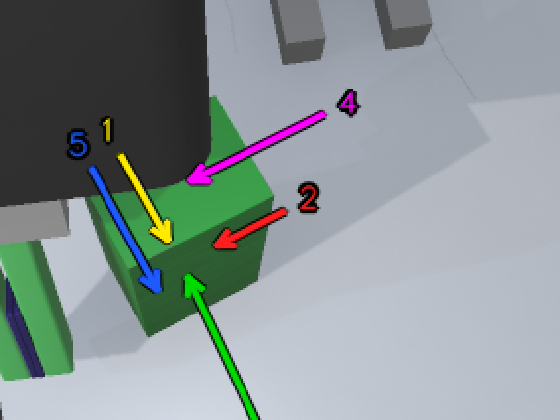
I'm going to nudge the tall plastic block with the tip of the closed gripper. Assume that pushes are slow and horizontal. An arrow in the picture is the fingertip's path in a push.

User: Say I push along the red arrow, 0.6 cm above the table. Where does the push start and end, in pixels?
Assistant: From (283, 211) to (216, 245)

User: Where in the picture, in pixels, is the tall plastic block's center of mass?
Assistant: (177, 230)

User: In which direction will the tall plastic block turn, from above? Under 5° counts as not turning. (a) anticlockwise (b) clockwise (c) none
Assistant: c
